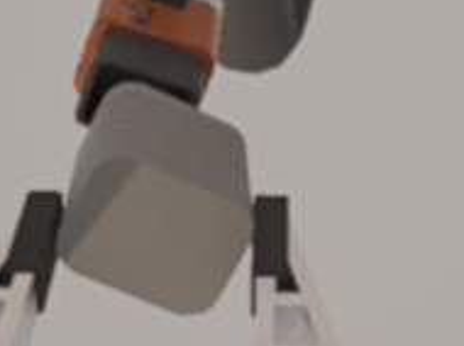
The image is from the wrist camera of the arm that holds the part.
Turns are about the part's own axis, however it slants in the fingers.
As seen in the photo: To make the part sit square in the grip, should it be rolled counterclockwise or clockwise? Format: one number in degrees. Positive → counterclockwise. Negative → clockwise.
27

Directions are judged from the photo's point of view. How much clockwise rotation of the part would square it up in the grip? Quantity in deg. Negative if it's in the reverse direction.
-27

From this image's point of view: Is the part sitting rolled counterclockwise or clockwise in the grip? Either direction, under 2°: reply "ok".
clockwise
